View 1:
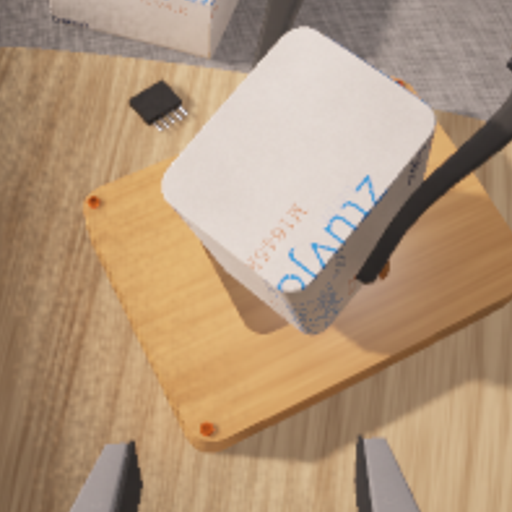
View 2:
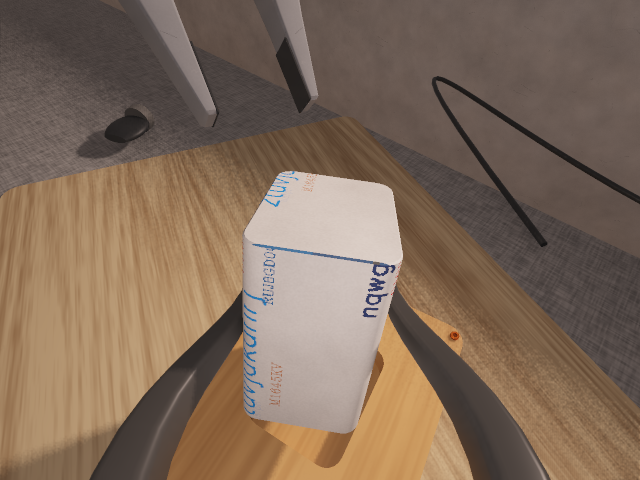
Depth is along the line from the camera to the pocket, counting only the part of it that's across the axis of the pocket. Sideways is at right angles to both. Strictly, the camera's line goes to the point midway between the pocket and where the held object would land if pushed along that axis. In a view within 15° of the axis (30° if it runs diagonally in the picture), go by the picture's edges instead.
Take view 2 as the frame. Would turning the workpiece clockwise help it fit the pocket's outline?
Yes.

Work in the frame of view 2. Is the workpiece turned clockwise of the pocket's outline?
No.

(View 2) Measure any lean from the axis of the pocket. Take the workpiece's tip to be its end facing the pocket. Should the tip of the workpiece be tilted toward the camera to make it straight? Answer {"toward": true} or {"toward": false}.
{"toward": false}

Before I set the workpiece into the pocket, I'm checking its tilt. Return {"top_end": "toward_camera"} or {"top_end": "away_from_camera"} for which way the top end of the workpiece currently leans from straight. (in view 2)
{"top_end": "away_from_camera"}

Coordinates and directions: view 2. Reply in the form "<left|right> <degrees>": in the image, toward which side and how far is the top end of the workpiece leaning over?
right 4

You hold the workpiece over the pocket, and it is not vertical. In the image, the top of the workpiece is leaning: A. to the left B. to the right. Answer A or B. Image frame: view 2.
B

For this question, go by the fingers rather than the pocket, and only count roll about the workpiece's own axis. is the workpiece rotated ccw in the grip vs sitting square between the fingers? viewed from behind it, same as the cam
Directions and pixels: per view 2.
no

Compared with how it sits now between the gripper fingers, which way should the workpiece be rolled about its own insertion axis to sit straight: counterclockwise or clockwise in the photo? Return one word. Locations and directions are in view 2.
counterclockwise

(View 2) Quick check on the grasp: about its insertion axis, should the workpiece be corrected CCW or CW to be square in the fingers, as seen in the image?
CCW

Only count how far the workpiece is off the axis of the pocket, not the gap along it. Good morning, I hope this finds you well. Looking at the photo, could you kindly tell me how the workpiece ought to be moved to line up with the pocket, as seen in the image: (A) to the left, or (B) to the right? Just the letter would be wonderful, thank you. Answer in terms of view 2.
B

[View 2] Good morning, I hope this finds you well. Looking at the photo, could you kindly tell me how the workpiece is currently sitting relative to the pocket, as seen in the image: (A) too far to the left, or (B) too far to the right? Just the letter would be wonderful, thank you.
A

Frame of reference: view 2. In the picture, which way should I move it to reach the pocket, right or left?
right
